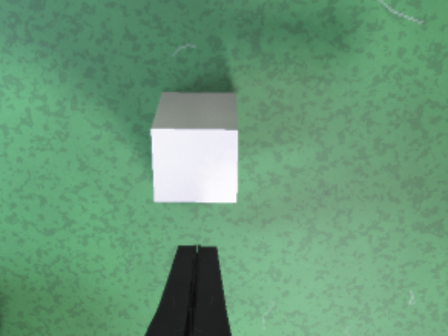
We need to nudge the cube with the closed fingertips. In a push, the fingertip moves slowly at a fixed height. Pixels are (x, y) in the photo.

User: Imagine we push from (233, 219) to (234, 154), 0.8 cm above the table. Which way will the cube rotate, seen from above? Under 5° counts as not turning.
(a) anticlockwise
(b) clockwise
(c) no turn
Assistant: a
